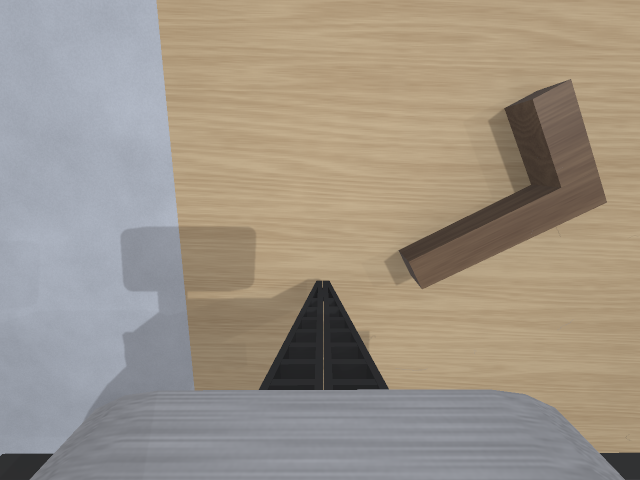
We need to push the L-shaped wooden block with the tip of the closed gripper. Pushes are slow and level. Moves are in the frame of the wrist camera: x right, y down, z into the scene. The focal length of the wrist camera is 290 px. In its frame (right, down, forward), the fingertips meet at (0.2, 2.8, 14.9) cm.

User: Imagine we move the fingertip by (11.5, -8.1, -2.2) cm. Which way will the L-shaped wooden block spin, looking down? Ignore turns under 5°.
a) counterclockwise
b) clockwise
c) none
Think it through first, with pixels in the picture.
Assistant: The push goes from (322, 294) to (585, 119).
In the picture, it goes mostly right.
The center of mass is at (509, 201).
The push's line passes above the center of mass.
Pushing right, above the center of mass, turns it clockwise.
Answer: b

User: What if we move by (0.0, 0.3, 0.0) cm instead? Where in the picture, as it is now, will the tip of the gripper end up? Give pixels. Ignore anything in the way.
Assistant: (322, 299)

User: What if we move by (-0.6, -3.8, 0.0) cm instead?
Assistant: (310, 219)

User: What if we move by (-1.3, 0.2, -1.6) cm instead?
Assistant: (294, 305)

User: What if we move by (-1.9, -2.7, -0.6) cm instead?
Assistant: (284, 241)
